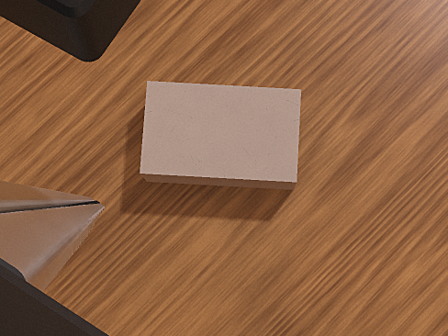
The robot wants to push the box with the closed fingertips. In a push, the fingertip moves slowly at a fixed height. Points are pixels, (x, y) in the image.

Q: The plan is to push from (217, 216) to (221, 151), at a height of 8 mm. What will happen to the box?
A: It slides along with almost no turn.
